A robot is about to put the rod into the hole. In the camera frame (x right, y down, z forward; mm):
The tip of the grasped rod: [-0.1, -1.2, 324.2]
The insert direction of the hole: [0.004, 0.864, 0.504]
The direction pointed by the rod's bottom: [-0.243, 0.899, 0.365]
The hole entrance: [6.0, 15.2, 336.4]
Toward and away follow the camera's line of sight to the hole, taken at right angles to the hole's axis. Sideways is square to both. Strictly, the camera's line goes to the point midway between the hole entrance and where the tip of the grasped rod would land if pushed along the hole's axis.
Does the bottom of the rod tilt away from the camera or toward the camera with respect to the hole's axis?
Toward

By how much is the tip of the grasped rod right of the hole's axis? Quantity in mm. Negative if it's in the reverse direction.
-6

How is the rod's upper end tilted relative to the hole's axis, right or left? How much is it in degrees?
14 deg right

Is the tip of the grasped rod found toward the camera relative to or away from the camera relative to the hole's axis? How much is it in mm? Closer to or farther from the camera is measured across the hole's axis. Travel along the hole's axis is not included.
2 mm toward
